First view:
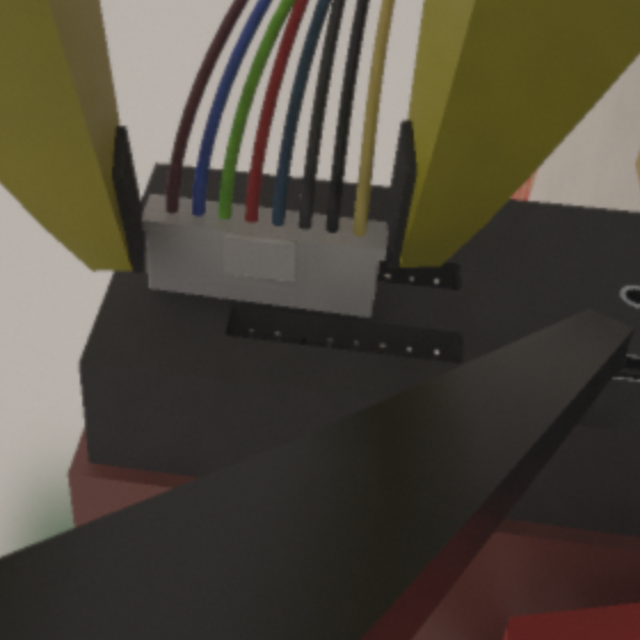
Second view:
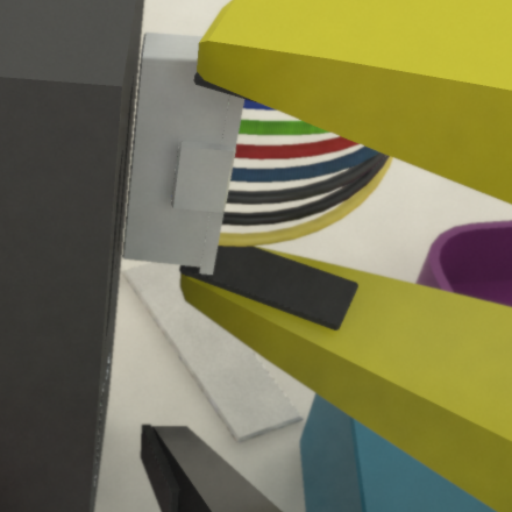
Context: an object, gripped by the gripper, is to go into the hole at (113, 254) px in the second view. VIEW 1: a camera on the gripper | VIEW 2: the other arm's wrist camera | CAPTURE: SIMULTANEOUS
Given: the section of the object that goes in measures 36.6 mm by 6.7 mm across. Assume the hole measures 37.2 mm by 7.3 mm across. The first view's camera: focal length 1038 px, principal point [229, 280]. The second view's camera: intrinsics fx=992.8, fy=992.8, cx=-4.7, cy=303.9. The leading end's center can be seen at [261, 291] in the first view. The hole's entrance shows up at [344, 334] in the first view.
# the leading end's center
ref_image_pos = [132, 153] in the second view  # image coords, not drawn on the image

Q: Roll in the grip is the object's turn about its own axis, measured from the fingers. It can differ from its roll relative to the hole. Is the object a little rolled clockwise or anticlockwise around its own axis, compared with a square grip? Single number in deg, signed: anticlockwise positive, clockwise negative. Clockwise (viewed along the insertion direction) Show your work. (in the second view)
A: Across its leading end, its midline runs from [123, 246] to [142, 42]
Square in the fingers, that would run from [125, 233] to [140, 56]
So it's rolled about 9° clockwise
Answer: -9

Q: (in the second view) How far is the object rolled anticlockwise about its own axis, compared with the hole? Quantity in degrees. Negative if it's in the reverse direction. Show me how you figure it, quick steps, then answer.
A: Across its leading end, its midline runs from [123, 246] to [142, 42]
Matched to the hole, that would run from [124, 244] to [142, 44]
So it's rolled about 1° clockwise
Answer: -1

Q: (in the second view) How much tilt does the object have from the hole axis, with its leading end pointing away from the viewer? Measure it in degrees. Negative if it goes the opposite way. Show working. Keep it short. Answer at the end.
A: If it were straight, the object would be seen about 89° from end-on
It's seen about 89° from end-on
Its rear end leans 89 - 89 = 0°
Answer: 0

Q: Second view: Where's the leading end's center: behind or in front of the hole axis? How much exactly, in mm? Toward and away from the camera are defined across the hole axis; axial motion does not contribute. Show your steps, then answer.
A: The second view: leading end at [132, 153], hole at [113, 254]
The first view: leading end at [261, 291], hole at [344, 334]
Let g be the gap along the axis, d the offset away from the second view's camera, and s the offset downward in the second view
s ≈ -15.1 mm
In the second view it looks 1.1 mm out along the axis: 1.0 g + 0.03 d = 1.1
In the first view it looks -14.2 mm across the axis (right is positive): 0.65 d + 0.76 s = -14.2
Solving: g = 1.2 mm, d = -4.2 mm
Answer: in front, 4.2 mm
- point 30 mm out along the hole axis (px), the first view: [363, 176]
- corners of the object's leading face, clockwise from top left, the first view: [157, 264], [374, 292], [371, 319], [147, 289]
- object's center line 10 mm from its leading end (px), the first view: [263, 242]
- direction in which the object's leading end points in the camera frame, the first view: [-0.02, 0.77, 0.64]
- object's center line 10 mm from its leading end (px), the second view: [201, 160]
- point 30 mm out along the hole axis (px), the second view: [315, 274]
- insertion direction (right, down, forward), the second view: [-0.98, -0.11, 0.14]
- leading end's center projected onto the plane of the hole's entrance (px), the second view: [123, 153]
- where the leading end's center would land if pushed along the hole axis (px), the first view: [261, 296]

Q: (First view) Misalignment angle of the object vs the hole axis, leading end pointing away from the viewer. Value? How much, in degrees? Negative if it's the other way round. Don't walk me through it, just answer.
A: 0
